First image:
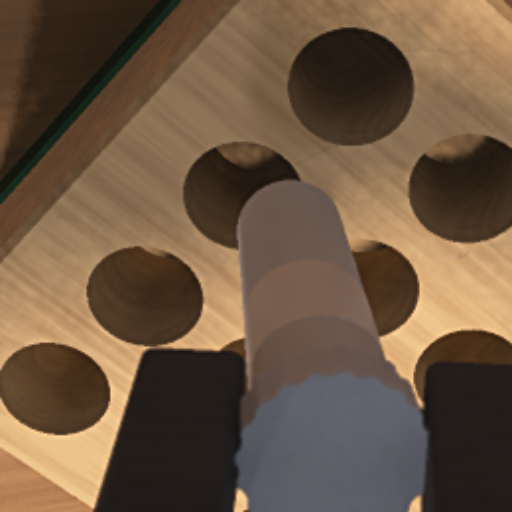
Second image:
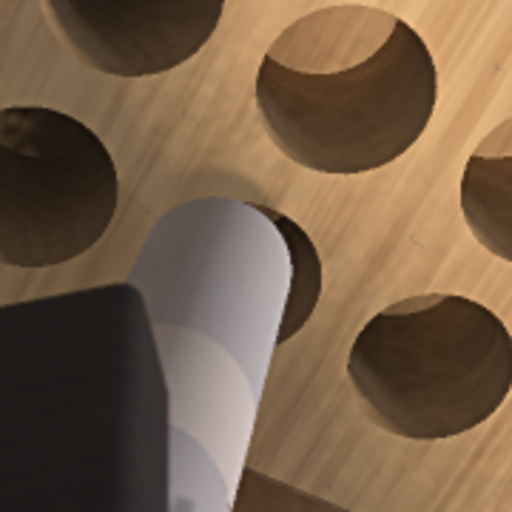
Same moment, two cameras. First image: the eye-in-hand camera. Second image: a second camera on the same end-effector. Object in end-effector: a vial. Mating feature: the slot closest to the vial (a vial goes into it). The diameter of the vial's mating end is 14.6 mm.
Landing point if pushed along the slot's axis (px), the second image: [214, 219]

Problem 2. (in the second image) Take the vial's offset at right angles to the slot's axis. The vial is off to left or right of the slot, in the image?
Left

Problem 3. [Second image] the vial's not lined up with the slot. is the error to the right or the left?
to the left
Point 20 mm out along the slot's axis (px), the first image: [229, 264]
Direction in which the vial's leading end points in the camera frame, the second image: [0.16, -0.35, 0.92]
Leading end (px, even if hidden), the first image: [289, 227]

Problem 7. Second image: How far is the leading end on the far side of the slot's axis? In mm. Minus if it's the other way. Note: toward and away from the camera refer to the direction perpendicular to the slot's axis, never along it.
-7.2

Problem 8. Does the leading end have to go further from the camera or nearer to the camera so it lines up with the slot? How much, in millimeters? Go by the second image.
Further, 7.2 mm
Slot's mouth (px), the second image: [235, 280]
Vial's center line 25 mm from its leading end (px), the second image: [176, 374]

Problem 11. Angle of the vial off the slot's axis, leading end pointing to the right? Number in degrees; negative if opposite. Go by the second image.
+9

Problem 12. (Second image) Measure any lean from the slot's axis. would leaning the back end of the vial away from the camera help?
yes

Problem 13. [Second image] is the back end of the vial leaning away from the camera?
no
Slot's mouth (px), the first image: [243, 197]
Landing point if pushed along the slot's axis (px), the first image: [293, 195]
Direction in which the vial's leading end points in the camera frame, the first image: [-0.13, -0.32, 0.94]
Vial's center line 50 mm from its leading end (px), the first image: [321, 394]
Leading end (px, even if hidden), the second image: [217, 264]
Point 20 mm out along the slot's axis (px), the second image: [244, 379]

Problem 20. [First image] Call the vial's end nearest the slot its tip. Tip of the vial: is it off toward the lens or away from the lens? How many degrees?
Away from the lens, 9°

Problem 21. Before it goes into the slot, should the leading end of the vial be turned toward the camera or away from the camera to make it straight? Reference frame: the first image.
toward
